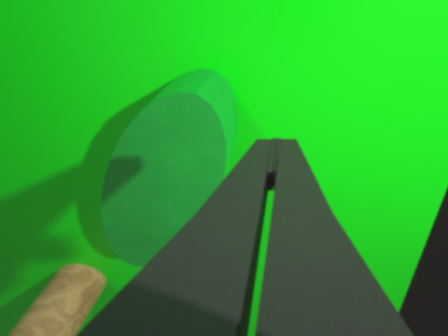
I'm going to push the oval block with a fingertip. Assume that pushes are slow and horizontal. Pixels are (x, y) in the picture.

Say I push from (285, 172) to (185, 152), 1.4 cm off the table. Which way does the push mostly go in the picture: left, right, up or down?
left

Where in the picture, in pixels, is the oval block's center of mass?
(171, 175)

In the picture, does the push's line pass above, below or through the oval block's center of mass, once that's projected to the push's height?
Above it

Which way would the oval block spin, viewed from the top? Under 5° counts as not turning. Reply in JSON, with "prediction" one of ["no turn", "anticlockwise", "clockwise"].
{"prediction": "anticlockwise"}
